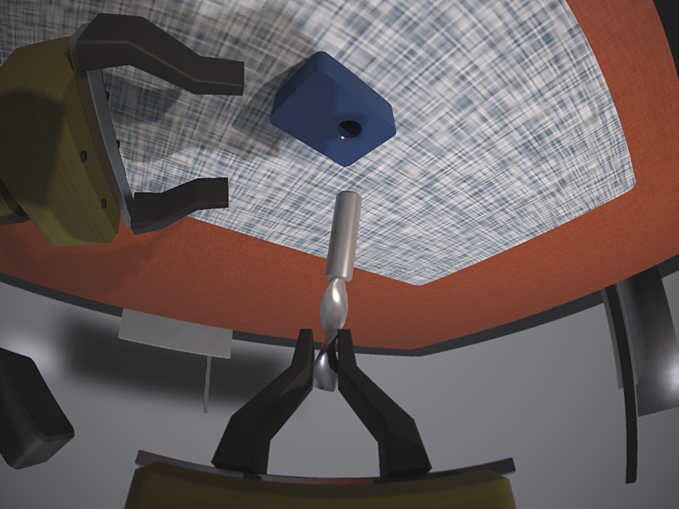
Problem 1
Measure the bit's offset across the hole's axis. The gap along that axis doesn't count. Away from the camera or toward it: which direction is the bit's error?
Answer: Toward the camera.
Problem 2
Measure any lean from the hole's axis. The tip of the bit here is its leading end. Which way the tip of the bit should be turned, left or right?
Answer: It should be turned to the left.
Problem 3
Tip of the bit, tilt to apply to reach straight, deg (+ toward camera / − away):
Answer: -16.6°
